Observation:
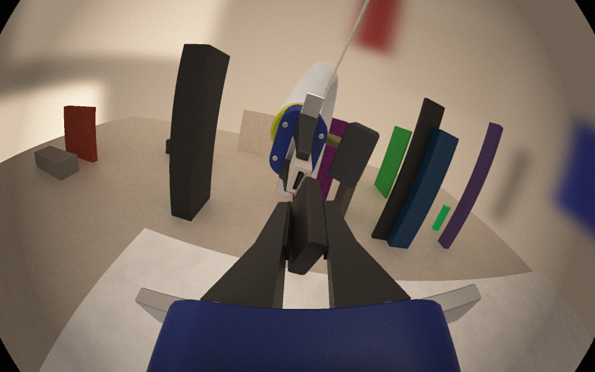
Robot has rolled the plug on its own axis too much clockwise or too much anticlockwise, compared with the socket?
clockwise

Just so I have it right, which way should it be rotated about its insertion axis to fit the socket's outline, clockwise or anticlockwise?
Anticlockwise

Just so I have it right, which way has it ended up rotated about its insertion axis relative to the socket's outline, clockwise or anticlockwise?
Clockwise

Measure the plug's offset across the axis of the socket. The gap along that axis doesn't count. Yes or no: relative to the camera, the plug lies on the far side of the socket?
No

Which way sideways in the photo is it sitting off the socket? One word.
right

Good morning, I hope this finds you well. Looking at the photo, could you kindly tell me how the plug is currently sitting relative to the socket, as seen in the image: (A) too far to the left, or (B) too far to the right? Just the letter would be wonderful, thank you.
B
